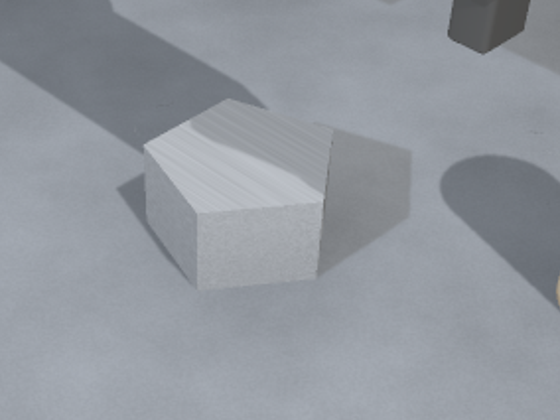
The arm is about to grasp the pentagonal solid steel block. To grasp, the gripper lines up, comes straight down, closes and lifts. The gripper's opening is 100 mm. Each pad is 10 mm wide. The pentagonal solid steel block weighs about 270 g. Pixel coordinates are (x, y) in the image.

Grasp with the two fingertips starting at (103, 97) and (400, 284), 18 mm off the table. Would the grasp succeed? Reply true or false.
true
